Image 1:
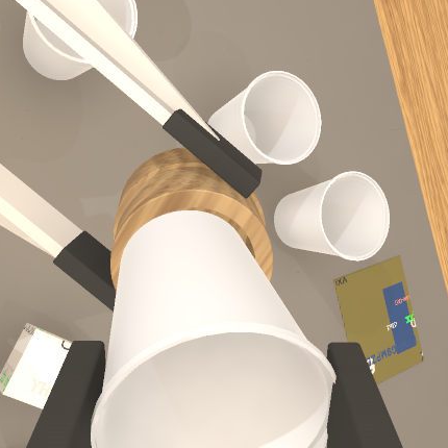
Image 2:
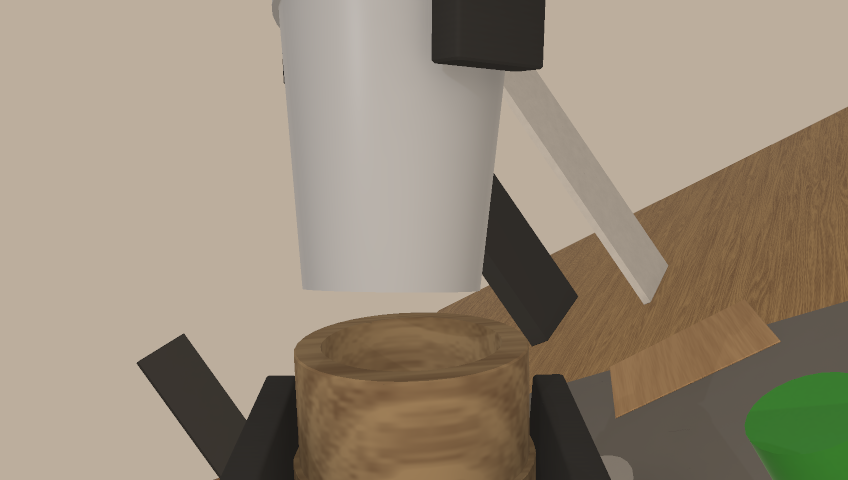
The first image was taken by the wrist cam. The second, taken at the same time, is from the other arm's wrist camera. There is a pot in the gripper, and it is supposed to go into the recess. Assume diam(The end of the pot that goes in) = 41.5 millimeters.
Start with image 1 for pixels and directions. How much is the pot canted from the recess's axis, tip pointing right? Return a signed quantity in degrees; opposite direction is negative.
-6

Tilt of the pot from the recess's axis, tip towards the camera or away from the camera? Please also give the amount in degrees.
towards, 8°

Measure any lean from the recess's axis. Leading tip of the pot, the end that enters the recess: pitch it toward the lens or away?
Away

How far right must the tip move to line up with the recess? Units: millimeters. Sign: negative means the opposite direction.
3

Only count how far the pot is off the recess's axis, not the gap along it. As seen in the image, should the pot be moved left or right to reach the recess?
Right

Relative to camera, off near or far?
Near
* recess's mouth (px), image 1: (192, 266)
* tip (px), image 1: (184, 265)
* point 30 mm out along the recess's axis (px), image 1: (195, 310)
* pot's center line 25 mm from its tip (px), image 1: (195, 313)
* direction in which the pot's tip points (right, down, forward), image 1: [-0.18, -0.46, 0.87]
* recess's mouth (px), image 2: (411, 340)
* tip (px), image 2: (392, 289)
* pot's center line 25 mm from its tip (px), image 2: (393, 184)
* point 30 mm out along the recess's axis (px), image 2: (408, 221)
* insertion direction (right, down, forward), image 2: [0.03, 0.99, 0.11]
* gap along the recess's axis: 15 mm
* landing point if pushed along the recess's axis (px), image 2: (394, 349)
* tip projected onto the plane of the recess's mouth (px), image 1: (183, 246)
